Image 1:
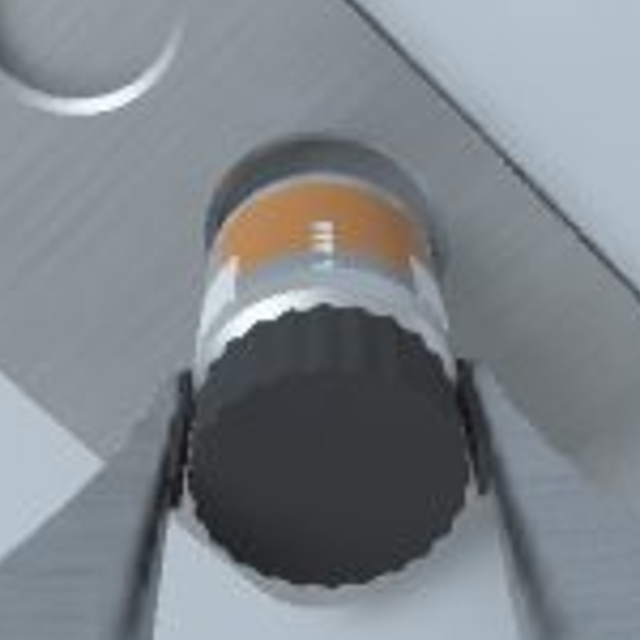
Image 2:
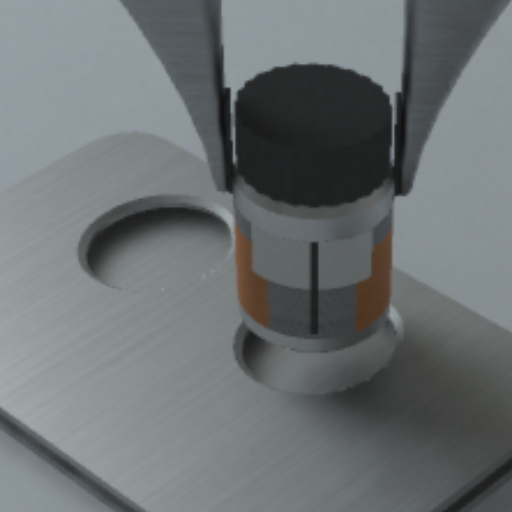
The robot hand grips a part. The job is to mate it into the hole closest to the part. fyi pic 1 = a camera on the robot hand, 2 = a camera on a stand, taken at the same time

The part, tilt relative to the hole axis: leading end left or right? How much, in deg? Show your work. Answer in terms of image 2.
Leading end at (314, 311)
30 mm back along its center line: (313, 182)
If it were straight, that would be at (294, 182)
The difference has a component of 19.3 px right
At about 5.51 px/mm, that's 19.3 / 5.51 = 3.5 mm
Its back end leans asin(3.5 / 30) = 7° that way, so its leading end points left
Answer: Left, 7 degrees
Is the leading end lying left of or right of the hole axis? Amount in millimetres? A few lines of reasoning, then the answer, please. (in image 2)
Leading end at (314, 311), hole at (318, 338)
Gap along the axis ≈ 6.9 mm
Pushed straight in, it lands at (318, 338)
Its miss has a component of 0.3 px left
Scale that way ≈ 5.11 px/mm
Offset = 0.3 / 5.11 = 0.1 mm
Answer: Left, 0.1 mm
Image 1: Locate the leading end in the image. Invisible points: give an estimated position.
(320, 269)
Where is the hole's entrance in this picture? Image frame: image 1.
(325, 245)
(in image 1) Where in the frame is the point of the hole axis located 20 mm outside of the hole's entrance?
(310, 317)
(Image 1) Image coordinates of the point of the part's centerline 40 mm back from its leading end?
(327, 448)
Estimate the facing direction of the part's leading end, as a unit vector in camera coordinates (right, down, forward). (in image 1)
[0.03, -0.32, 0.95]
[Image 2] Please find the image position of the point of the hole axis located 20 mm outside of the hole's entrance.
(306, 256)
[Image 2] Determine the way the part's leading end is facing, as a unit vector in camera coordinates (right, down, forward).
[-0.09, 0.70, 0.71]
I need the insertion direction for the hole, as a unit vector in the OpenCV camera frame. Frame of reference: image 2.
[0.02, 0.70, 0.72]
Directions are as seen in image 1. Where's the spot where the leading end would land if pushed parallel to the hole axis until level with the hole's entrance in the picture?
(325, 246)
